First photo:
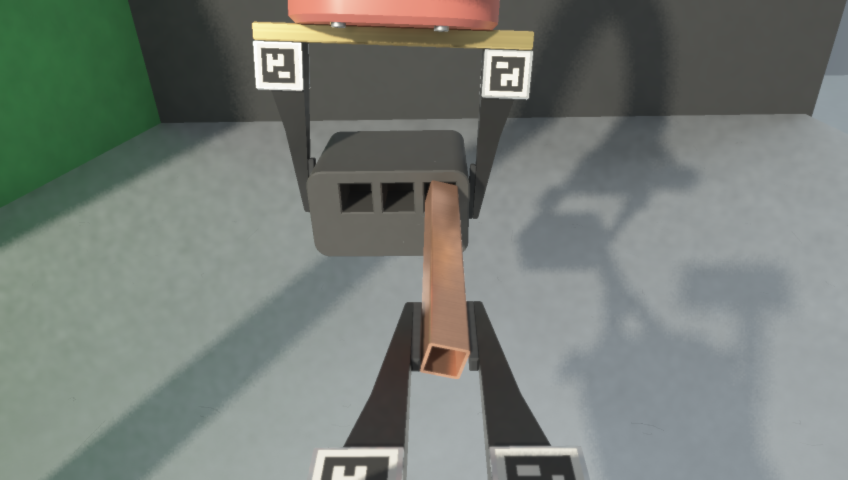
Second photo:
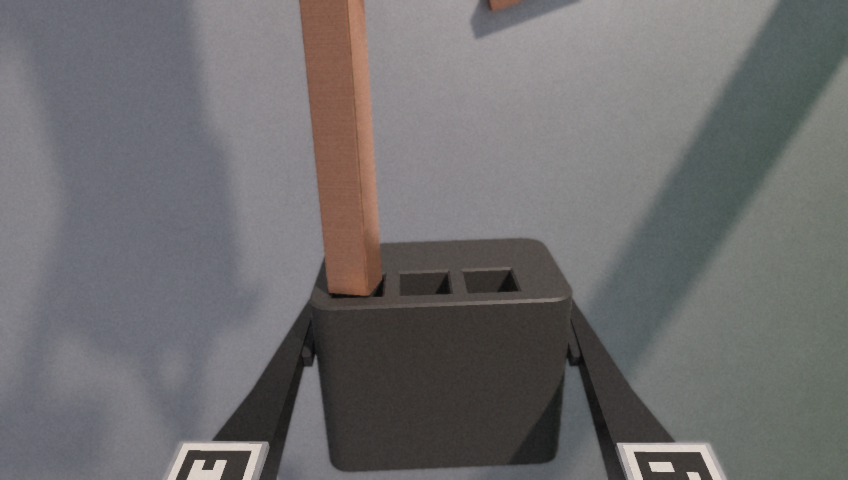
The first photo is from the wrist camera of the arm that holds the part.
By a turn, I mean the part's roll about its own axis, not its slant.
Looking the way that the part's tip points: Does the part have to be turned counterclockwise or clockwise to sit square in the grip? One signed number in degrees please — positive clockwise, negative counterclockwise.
-16

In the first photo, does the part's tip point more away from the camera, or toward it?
Away

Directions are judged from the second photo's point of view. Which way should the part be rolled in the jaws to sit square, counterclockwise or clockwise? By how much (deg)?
Counterclockwise, 16 degrees
